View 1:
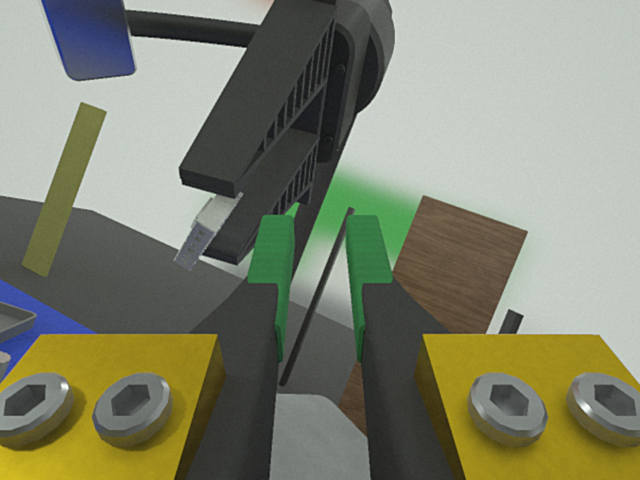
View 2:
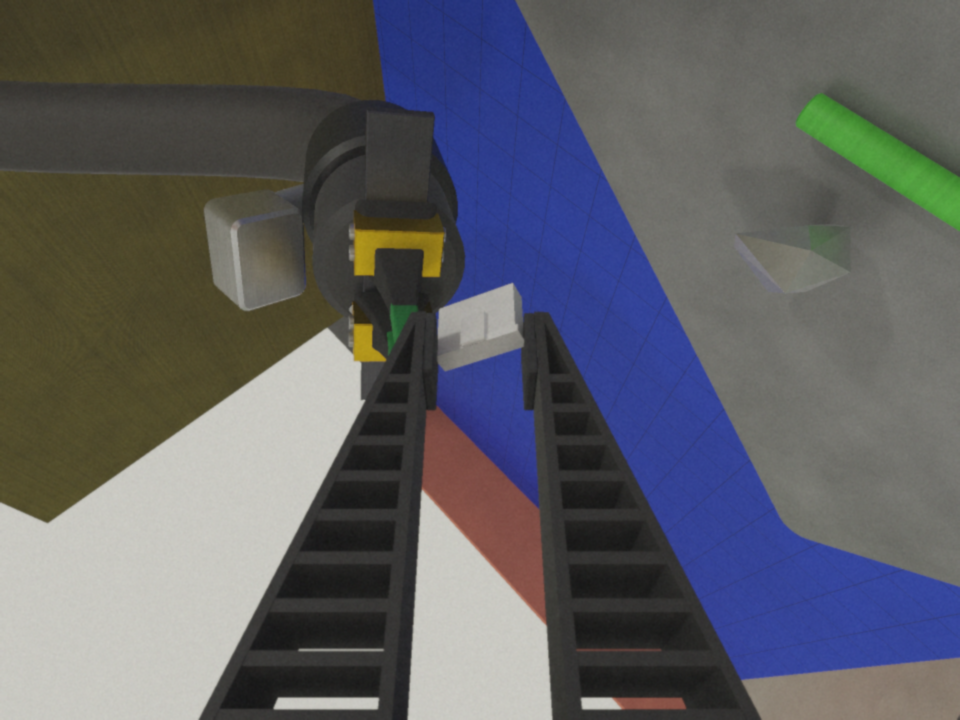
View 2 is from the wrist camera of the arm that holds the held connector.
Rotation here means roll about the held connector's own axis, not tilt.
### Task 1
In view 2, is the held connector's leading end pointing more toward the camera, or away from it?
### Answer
away

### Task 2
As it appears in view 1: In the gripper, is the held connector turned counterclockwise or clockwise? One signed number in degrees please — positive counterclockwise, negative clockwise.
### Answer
-26
